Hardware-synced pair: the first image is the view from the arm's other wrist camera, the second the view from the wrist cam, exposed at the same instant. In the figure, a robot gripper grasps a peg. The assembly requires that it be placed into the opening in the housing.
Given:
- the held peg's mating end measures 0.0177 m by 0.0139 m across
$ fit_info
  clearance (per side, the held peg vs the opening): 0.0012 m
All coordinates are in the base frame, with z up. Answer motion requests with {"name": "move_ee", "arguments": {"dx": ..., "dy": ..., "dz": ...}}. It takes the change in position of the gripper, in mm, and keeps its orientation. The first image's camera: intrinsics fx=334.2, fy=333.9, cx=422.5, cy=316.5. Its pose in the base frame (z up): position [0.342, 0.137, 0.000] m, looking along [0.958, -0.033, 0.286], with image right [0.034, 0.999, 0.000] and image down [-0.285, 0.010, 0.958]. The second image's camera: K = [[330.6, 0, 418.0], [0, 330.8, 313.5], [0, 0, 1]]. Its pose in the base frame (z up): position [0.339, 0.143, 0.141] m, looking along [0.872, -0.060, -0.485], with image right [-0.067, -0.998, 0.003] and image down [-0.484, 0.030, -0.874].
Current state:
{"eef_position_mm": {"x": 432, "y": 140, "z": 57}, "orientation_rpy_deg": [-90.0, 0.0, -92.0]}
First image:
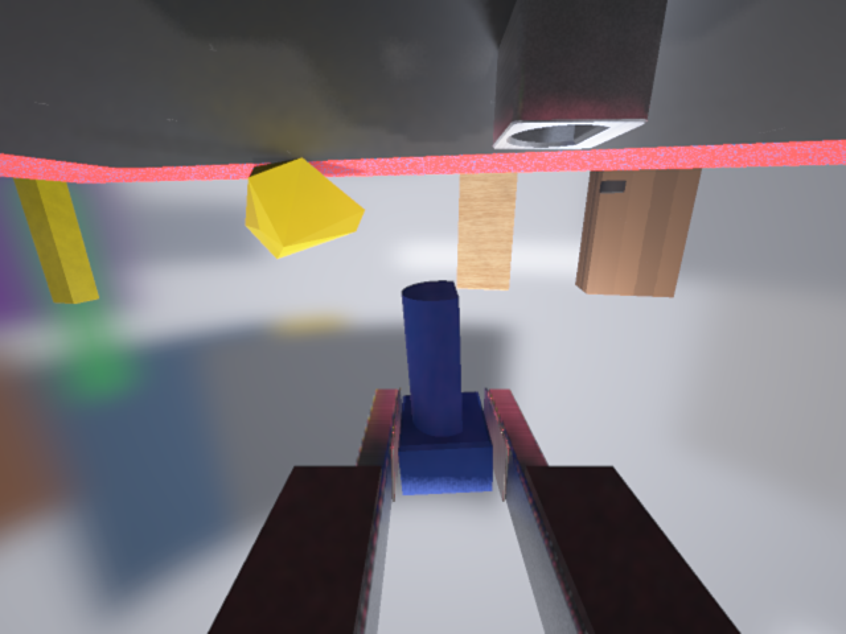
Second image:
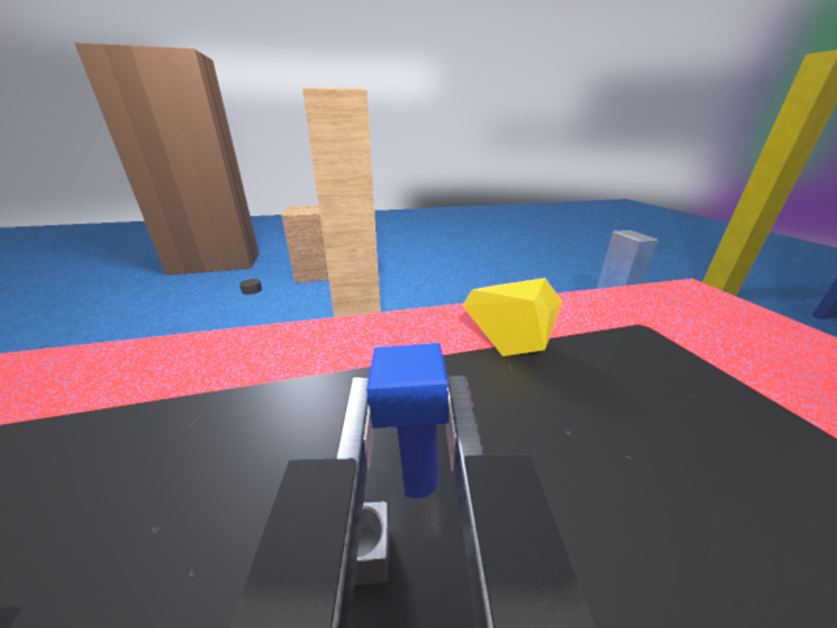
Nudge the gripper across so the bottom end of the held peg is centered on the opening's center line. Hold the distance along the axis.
{"name": "move_ee", "arguments": {"dx": 0, "dy": 26, "dz": 0}}
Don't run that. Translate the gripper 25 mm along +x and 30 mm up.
{"name": "move_ee", "arguments": {"dx": 25, "dy": 0, "dz": 30}}
